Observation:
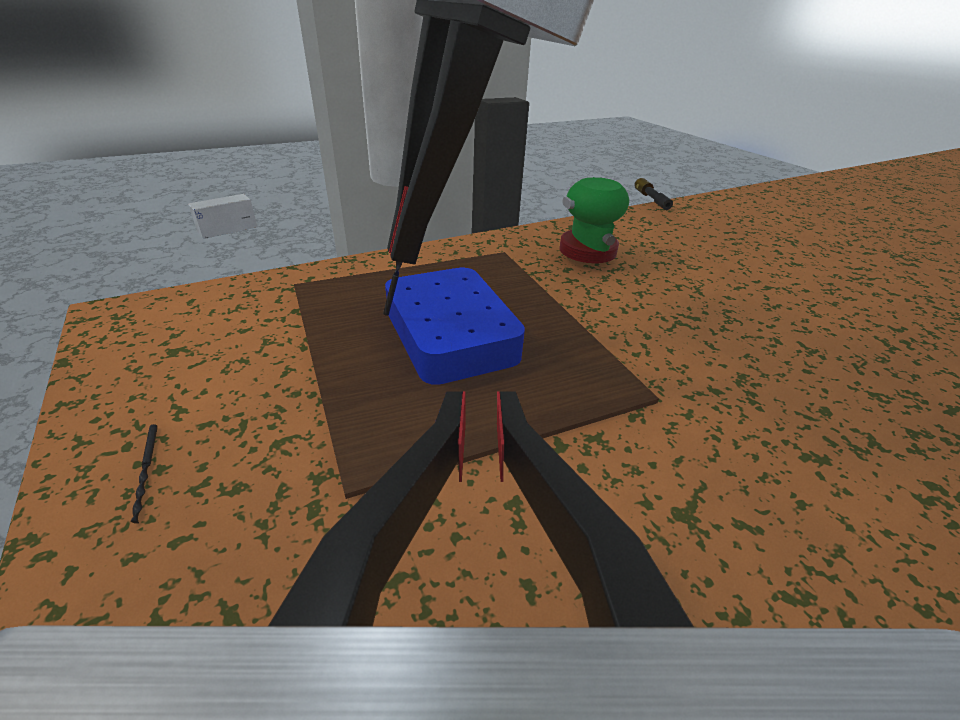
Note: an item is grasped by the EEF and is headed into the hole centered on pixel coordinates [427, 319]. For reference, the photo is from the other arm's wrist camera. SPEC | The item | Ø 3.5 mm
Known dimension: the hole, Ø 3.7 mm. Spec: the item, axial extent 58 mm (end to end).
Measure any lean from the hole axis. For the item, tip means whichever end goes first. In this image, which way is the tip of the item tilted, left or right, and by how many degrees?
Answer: Left, 17 degrees
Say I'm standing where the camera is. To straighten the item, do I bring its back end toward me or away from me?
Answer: Toward
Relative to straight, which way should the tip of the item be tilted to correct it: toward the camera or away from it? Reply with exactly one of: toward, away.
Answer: away
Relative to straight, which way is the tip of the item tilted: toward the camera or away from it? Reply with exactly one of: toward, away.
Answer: toward
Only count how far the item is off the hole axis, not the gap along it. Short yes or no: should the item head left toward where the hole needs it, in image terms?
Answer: No
